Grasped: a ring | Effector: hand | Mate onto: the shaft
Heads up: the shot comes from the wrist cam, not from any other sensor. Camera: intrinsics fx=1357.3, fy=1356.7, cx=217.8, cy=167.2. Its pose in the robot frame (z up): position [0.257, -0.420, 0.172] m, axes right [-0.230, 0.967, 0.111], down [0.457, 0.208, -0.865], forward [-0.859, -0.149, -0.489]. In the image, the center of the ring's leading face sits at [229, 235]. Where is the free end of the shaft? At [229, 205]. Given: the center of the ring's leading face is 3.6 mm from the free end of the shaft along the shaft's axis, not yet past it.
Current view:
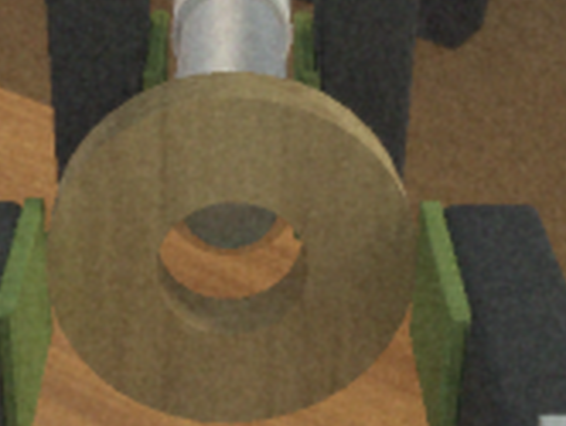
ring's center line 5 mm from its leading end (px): [231, 258]
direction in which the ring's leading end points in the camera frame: [-0.03, -0.43, 0.90]
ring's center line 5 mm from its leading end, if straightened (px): [229, 258]
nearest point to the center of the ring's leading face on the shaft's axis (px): [229, 220]
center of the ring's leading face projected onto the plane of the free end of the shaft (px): [229, 220]
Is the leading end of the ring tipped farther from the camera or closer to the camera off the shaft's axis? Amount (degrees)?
0°
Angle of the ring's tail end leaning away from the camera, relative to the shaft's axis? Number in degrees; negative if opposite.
0
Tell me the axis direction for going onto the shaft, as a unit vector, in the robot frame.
[-0.97, -0.21, -0.07]
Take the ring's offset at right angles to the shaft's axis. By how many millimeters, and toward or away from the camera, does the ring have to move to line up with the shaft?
1.8 mm toward the camera.
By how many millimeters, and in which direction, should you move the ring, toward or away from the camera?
1.8 mm toward the camera
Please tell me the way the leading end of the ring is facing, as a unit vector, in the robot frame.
[-0.97, -0.25, -0.07]
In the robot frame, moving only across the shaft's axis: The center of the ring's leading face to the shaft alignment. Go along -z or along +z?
+z
